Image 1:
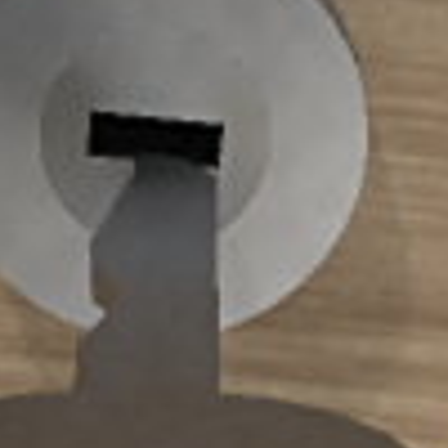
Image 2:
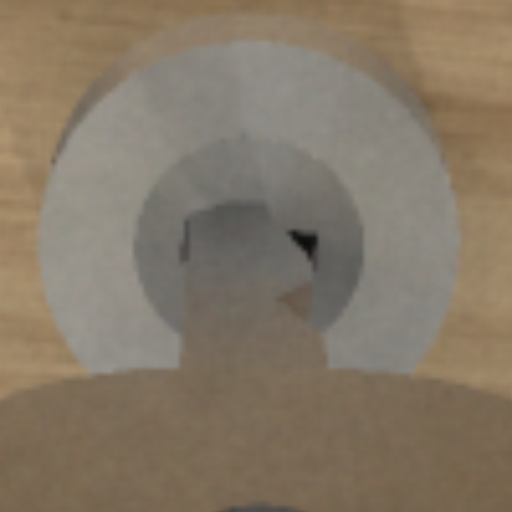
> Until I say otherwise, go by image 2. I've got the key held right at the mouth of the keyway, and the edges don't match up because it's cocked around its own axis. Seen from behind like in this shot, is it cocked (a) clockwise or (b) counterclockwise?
b
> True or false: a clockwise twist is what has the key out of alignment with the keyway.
False
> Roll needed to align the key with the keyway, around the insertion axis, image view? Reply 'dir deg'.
cw 6
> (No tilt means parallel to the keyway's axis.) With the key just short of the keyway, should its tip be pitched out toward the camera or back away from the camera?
Out toward the camera
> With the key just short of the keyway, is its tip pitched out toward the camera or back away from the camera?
Back away from the camera
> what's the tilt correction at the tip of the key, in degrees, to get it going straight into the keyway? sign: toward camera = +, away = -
+3°
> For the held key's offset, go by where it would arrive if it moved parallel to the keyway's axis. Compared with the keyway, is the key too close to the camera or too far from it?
Too close
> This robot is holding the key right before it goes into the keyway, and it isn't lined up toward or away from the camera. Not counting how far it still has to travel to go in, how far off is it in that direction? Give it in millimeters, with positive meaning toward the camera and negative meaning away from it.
+1.8 mm
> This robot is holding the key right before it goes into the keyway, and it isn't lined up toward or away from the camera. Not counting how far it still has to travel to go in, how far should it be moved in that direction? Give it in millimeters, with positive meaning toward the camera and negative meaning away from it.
-1.8 mm
